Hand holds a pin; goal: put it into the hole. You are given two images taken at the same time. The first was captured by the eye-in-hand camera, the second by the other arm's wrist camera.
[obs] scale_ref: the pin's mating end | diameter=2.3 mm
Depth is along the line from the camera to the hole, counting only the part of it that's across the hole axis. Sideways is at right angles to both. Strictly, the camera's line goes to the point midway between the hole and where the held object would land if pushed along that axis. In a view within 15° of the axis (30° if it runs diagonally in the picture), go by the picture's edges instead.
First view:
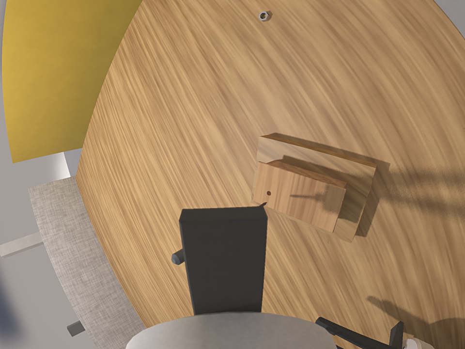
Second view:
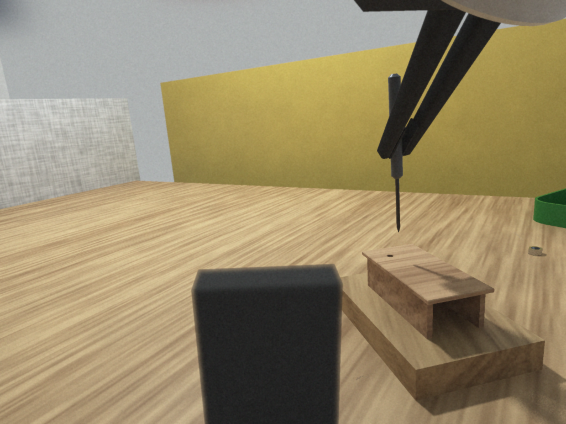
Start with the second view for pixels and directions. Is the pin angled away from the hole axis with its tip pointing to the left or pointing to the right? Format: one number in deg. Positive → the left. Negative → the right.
-1
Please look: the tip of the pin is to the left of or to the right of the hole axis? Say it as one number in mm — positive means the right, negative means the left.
5.1
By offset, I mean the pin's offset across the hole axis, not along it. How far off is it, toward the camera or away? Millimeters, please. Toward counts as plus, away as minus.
+7.0 mm
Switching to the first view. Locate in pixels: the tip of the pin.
(266, 202)
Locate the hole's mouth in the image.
(268, 193)
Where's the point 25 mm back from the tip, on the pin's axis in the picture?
(248, 214)
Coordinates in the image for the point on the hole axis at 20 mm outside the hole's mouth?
(256, 200)
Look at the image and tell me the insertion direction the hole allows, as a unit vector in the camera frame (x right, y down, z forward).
[0.62, -0.22, 0.75]
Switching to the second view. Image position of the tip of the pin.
(398, 232)
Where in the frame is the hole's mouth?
(390, 255)
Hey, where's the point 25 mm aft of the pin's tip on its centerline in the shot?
(397, 192)
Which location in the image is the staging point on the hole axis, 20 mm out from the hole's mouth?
(389, 225)
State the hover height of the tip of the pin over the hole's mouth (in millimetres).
17.7 mm
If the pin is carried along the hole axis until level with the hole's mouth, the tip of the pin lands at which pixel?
(398, 259)
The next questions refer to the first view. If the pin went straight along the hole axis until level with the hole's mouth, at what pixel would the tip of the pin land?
(277, 195)
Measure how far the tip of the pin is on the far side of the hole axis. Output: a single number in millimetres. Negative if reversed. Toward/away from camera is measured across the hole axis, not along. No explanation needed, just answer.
-6.8
